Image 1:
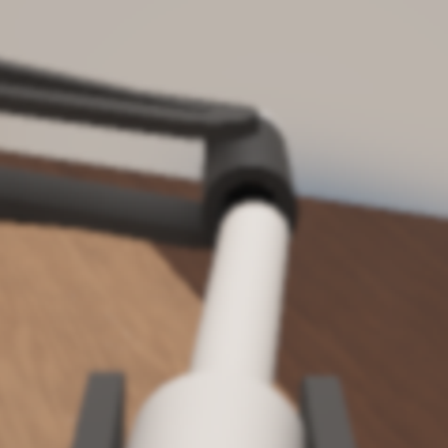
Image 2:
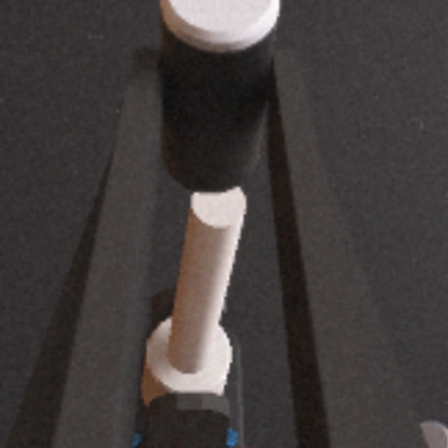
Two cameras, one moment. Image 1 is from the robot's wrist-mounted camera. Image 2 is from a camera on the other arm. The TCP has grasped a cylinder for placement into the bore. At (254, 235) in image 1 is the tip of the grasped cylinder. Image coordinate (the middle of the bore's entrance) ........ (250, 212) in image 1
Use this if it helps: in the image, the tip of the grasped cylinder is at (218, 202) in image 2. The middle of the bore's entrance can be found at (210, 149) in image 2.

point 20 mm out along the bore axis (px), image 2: (206, 211)

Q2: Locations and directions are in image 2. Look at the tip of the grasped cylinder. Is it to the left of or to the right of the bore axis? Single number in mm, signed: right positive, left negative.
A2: 2

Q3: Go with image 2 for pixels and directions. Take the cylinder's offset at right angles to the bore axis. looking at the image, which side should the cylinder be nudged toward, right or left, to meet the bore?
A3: left
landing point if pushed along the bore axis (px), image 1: (251, 199)

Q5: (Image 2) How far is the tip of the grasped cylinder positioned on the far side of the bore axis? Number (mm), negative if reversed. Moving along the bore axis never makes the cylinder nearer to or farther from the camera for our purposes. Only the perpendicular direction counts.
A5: 0

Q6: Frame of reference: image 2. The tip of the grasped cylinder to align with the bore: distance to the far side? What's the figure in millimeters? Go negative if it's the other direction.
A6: 0

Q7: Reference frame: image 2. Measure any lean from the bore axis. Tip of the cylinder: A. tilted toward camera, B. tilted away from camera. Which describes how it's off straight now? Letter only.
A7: B

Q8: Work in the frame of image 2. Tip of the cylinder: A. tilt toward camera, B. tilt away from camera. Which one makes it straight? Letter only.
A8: A
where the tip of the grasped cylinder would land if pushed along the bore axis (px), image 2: (223, 149)
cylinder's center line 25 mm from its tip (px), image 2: (203, 278)
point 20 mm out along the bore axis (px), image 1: (253, 256)
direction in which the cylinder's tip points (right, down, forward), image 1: [0.05, -0.35, 0.94]

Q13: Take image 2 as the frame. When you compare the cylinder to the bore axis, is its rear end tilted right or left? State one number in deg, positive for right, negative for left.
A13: -4
